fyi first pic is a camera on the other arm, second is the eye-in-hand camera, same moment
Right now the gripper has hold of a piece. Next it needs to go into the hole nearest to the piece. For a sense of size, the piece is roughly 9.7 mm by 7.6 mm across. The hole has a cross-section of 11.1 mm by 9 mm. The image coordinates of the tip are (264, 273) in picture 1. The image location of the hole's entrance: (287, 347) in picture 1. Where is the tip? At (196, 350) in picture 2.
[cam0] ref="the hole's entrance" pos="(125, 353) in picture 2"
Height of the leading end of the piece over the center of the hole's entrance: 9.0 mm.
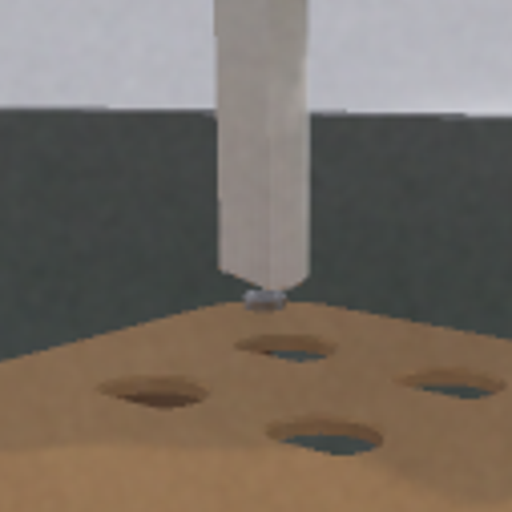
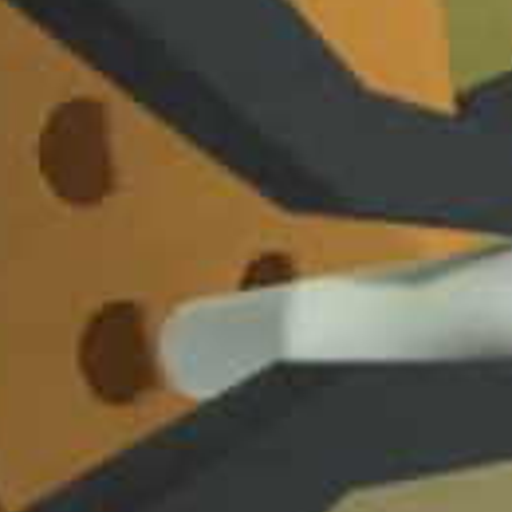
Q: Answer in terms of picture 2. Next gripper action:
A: Swing the piece's tail end 10° toward the bottom of the picture and 6° toward the viewer, pivoting on its tip. Roll it 7° anticlockwise, as seen from its tail end. Move the piece 1.3 mm toward the bottom of the picture and 3.6 mm toward the viewer. Then slide it straight in.
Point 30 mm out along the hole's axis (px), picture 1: (290, 77)
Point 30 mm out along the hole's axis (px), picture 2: (278, 376)
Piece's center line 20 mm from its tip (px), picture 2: (325, 330)
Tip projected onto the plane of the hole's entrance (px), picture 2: (155, 344)
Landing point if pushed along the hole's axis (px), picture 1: (263, 354)
